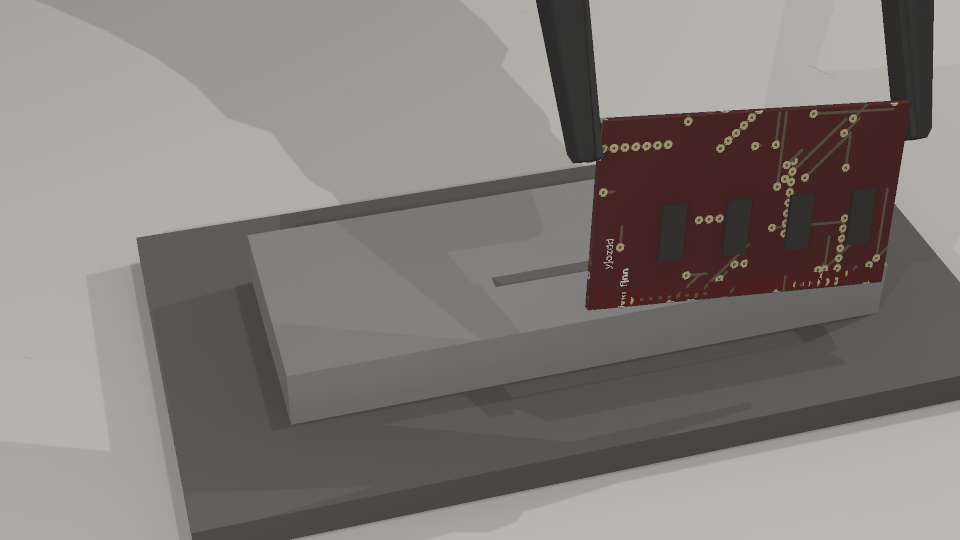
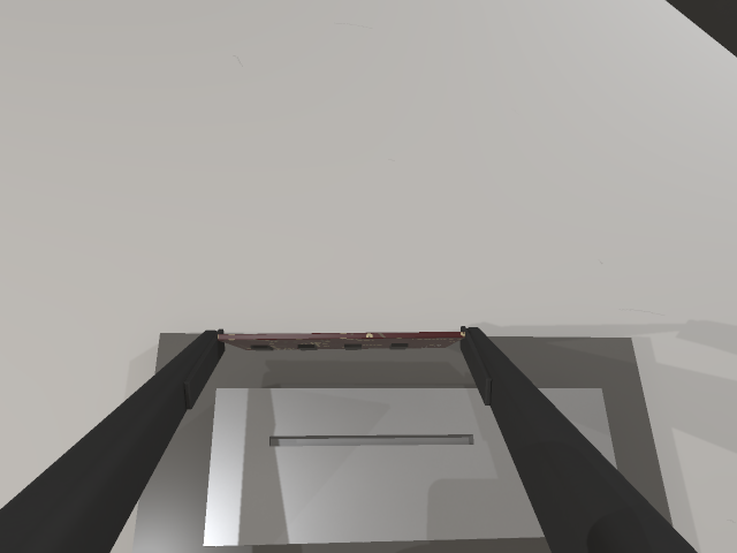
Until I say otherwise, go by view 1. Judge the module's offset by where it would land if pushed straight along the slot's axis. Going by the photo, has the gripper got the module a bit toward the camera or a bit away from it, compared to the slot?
A bit toward the camera, 21.6 mm.
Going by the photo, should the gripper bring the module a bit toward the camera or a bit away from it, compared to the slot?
A bit away from the camera, 21.6 mm.
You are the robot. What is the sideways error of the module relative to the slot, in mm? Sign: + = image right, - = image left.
+21.7 mm
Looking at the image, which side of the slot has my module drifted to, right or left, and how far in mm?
Right, 21.7 mm
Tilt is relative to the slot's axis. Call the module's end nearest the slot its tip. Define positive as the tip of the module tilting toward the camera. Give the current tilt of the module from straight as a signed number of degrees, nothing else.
14.8
